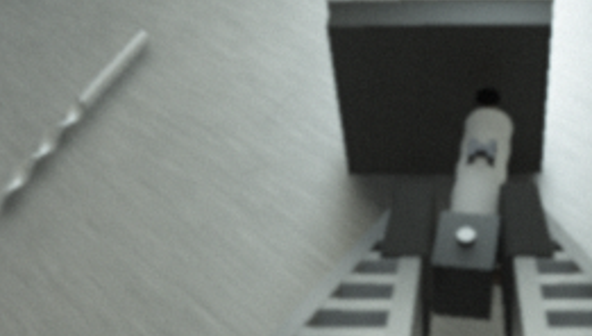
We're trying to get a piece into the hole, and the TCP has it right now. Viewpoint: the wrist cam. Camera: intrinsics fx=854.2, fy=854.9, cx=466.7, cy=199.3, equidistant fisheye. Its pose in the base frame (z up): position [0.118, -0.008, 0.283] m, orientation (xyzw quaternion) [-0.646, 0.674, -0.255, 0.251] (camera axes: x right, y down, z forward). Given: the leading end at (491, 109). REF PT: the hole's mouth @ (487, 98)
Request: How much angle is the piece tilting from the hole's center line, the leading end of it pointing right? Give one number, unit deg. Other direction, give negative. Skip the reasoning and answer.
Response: 6.6
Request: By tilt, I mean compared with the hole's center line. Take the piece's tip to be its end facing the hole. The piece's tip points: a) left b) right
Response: b
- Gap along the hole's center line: 5.1 mm
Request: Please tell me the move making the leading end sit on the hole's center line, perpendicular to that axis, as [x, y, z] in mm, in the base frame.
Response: [0.0, 0.8, -1.1]
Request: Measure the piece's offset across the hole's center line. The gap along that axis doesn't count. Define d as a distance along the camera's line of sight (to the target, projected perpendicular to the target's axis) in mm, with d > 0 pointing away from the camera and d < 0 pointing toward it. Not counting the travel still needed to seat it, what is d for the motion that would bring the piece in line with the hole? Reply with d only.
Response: 1.1
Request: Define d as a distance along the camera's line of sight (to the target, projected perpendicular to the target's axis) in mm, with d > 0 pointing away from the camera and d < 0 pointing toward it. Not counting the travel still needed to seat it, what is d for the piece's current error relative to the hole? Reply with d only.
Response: -1.1
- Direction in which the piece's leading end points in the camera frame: [0.12, -0.67, 0.73]
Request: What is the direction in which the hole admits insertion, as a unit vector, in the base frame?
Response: [1.00, -0.04, 0.00]
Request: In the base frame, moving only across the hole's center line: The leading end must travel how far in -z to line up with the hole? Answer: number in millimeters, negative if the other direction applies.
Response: 1.1
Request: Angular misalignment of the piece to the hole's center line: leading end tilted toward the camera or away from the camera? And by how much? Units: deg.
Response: 5.7° away
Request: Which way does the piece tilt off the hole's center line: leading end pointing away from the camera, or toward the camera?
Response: Away
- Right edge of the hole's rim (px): (500, 97)
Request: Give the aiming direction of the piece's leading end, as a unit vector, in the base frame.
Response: [0.98, -0.16, -0.10]
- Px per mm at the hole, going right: 4.5
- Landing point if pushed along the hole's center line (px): (491, 94)
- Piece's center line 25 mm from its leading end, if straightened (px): (494, 194)
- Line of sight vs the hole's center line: 41.3°
